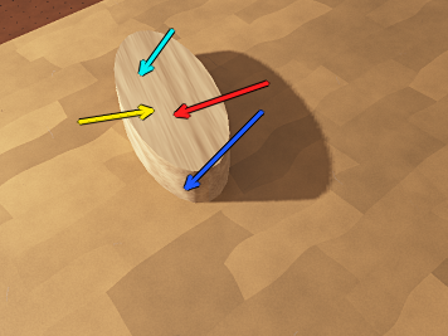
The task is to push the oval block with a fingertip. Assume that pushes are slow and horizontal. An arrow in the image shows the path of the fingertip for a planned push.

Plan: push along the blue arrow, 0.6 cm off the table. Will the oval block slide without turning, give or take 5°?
No
